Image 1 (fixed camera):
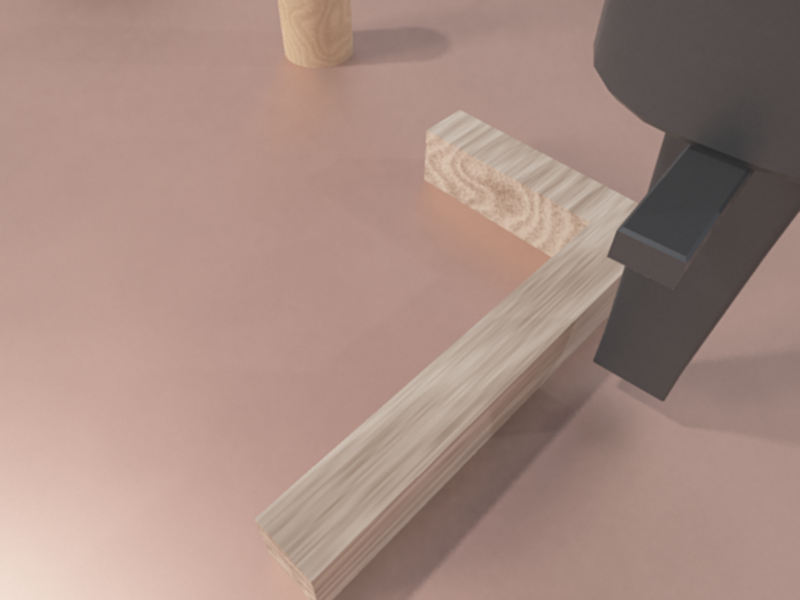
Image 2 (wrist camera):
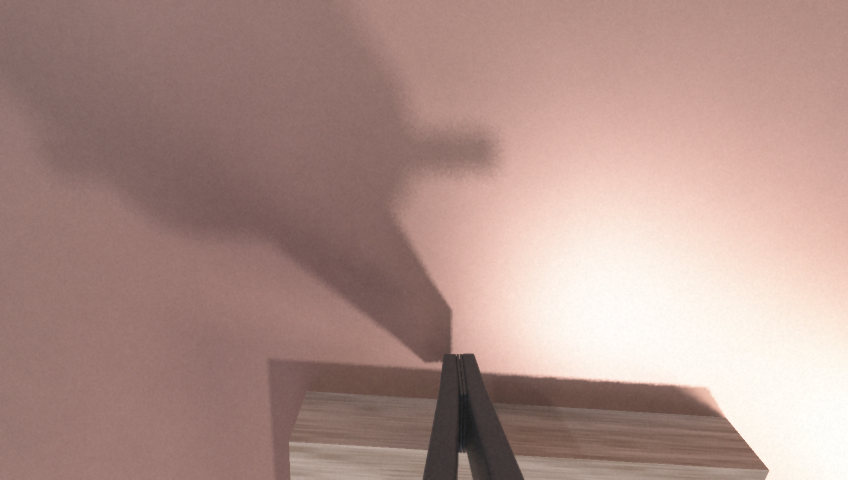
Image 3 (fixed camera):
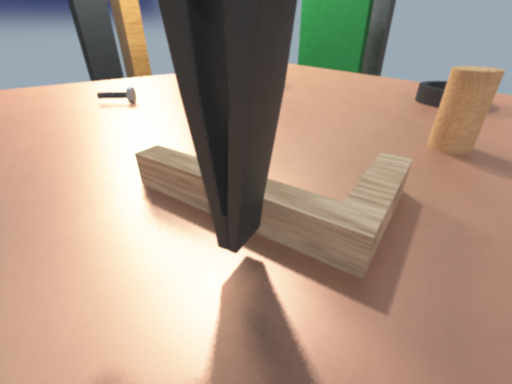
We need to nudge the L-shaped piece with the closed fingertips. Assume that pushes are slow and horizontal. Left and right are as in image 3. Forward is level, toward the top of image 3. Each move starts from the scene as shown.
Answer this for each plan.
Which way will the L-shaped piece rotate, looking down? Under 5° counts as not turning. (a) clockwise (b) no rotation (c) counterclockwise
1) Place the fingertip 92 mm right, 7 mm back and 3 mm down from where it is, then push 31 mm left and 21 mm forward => b
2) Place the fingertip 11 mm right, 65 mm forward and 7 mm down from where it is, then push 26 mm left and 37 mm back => c
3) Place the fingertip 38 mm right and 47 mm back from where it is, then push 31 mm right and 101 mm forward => c
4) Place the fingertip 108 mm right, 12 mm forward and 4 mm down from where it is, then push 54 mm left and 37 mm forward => c
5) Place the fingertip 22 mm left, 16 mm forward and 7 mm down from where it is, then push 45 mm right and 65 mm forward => a
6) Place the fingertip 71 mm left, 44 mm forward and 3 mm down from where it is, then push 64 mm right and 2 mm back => a
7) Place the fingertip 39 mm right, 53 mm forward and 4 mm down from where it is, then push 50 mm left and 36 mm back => b
